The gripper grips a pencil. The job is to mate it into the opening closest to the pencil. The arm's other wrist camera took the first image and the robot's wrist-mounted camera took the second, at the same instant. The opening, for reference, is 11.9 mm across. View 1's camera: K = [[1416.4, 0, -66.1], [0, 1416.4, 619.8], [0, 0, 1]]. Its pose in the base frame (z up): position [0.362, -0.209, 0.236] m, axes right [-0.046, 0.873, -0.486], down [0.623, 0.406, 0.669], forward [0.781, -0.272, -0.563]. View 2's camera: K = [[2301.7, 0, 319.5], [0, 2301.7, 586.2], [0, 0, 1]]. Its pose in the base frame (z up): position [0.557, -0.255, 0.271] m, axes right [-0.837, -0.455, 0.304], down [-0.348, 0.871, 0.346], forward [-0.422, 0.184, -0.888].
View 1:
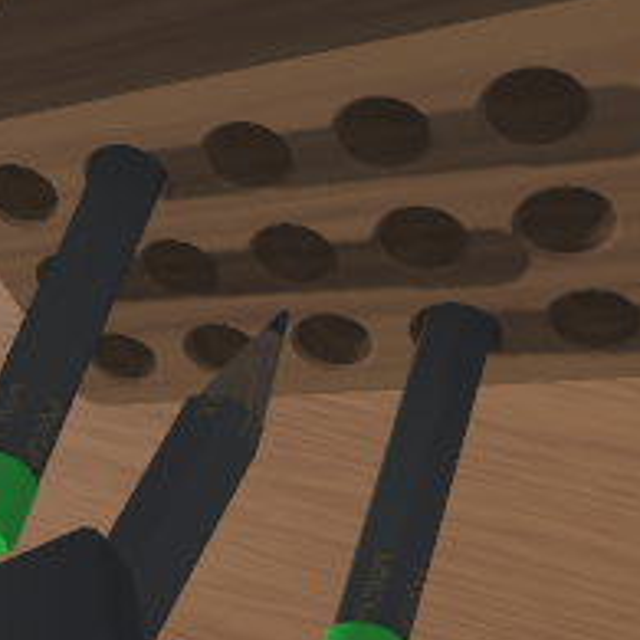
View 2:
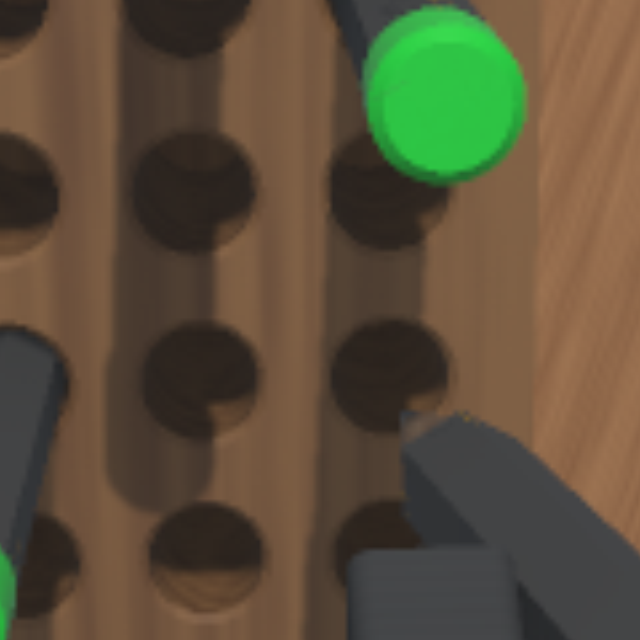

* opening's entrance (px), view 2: (390,380)
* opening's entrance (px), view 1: (381,137)
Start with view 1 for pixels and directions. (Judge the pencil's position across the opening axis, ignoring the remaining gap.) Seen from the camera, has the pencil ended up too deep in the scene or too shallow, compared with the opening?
Too deep
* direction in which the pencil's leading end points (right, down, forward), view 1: [0.48, -0.75, 0.45]
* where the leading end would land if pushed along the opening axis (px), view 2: (384,329)
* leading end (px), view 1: (285,313)
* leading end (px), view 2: (405,417)
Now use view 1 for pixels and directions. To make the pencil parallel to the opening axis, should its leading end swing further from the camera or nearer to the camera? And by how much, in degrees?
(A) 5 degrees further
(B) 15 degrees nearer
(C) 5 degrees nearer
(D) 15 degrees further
C
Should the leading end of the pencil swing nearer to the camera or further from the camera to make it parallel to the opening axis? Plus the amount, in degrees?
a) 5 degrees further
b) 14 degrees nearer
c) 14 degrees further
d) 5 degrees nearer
d
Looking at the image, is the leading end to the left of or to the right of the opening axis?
left
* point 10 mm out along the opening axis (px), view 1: (362,193)
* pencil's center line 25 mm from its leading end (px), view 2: (475,493)
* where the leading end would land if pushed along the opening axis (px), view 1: (343,146)
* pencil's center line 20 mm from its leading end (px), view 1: (222,425)
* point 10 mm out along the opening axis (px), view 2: (397,410)
